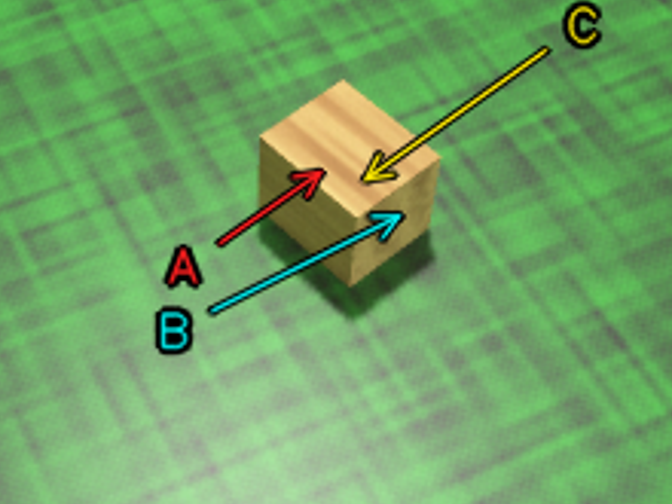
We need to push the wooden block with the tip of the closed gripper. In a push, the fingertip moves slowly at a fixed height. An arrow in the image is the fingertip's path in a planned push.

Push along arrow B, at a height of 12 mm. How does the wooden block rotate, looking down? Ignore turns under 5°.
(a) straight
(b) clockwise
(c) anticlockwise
c

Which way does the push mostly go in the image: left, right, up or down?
right

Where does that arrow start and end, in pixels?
From [211, 310] to [398, 216]
